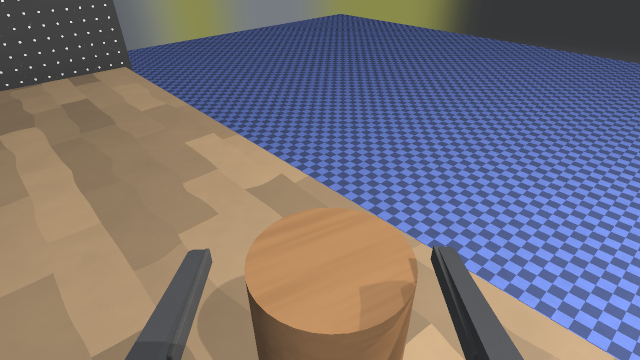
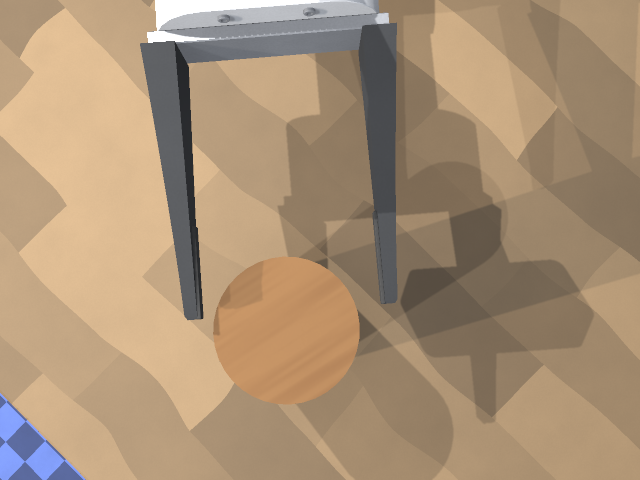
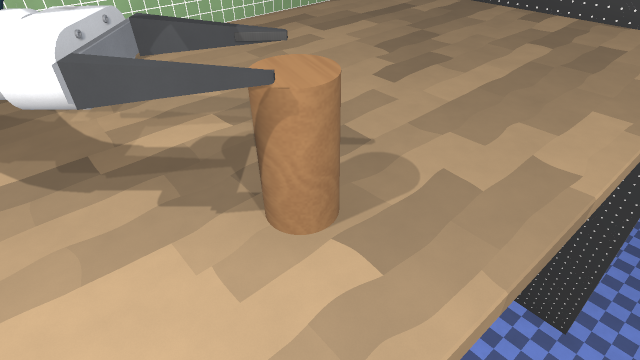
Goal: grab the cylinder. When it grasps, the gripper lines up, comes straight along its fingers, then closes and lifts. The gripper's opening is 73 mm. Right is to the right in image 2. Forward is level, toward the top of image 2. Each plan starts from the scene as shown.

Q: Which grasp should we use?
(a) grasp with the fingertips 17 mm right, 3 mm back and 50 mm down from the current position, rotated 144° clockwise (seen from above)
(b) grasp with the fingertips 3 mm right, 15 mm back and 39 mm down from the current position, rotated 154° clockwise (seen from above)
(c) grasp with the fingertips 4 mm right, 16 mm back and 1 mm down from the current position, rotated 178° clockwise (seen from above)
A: (b)

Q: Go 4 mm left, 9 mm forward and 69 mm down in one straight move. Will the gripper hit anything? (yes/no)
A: no

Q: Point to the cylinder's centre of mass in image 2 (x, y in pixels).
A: (292, 324)

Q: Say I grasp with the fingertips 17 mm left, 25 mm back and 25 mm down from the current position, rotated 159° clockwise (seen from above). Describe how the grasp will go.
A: A finger hits the cylinder on the way in.

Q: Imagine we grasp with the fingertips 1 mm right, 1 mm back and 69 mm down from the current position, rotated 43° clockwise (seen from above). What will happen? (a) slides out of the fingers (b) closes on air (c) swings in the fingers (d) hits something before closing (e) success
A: e

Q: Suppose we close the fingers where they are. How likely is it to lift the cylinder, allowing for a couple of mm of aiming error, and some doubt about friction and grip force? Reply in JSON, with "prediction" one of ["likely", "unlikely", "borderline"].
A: {"prediction": "unlikely"}

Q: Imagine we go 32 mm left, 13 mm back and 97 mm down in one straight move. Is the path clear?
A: No.

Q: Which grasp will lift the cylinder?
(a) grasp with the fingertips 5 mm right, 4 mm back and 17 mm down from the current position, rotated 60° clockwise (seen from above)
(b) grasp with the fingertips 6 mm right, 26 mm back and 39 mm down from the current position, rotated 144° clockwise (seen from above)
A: (a)
